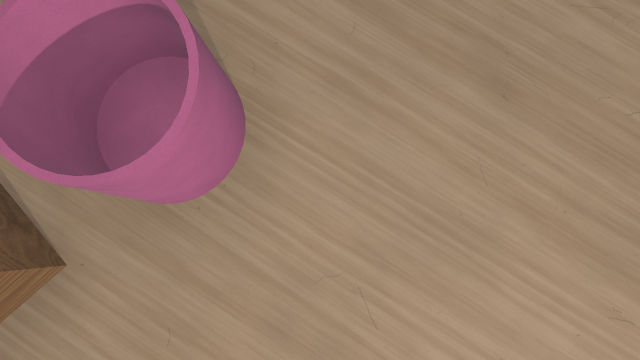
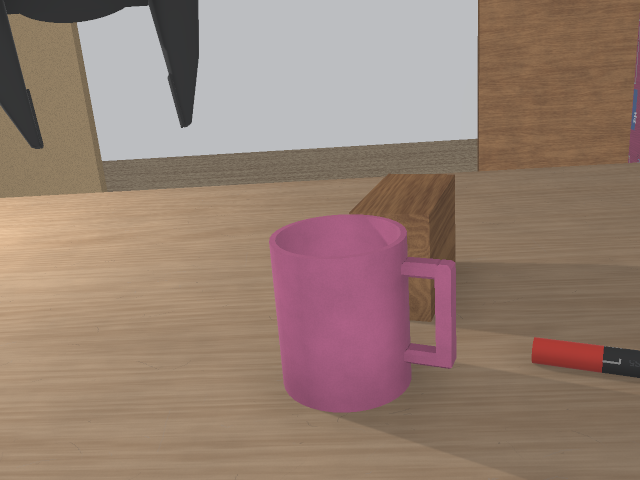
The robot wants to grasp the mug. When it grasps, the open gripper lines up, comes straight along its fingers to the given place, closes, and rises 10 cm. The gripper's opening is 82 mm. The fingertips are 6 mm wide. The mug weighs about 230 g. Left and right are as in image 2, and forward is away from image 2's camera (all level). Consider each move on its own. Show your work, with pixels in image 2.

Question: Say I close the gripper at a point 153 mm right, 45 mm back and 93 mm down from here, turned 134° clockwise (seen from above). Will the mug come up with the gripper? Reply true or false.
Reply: Open fingertips: (371, 324) and (395, 266)
Their height above the table: 62 mm
Way in: clear.
The fingers overlap it by 34 mm from their tips.
Width at the pads: 52 mm
Once gripped, the pads press on it head-on.
Weight: about 230 g
Center of mass: (352, 319)
The pads can hold that.
Answer: true

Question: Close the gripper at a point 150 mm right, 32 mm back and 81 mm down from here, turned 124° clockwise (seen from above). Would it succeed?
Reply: Open fingertips: (376, 292) and (376, 241)
Their height above the table: 75 mm
Way in: clear.
The fingers overlap it by 22 mm from their tips.
Width at the pads: 67 mm
Once gripped, the pads press on it about 15° from head-on.
Weight: about 230 g
Center of mass: (352, 319)
The pads can hold that.
Answer: Yes.

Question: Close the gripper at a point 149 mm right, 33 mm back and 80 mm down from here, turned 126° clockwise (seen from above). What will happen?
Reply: Open fingertips: (372, 291) and (378, 239)
Their height above the table: 76 mm
Way in: clear.
The fingers overlap it by 21 mm from their tips.
Width at the pads: 69 mm
Once gripped, the pads press on it about 30° from head-on.
Weight: about 230 g
Center of mass: (352, 319)
The pads can hold that.
Answer: It's held firmly, and lifts cleanly.

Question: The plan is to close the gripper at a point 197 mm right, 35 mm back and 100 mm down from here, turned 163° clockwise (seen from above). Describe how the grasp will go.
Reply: Open fingertips: (417, 315) and (494, 269)
Their height above the table: 56 mm
Way in: clear.
The fingers overlap it by 27 mm from their tips.
Width at the pads: 14 mm
Once gripped, the pads press on it head-on.
Weight: about 230 g
Center of mass: (352, 319)
The pads can hold that.
Answer: It's held firmly, and lifts cleanly.

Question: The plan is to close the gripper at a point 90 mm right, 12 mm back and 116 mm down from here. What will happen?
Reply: Open fingertips: (221, 330) and (337, 295)
Their height above the table: 39 mm
Way in: a finger hits the mug at (334, 277).
Answer: A finger hits the mug on the way in.

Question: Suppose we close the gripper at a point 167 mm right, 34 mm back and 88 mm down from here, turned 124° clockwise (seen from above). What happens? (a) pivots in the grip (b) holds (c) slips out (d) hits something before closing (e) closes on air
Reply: Open fingertips: (410, 305) and (405, 251)
Their height above the table: 67 mm
Way in: clear.
The fingers overlap it by 17 mm from their tips.
Width at the pads: 35 mm
Once gripped, the pads press on it head-on.
Weight: about 230 g
Center of mass: (352, 319)
The pads can hold that.
Answer: b
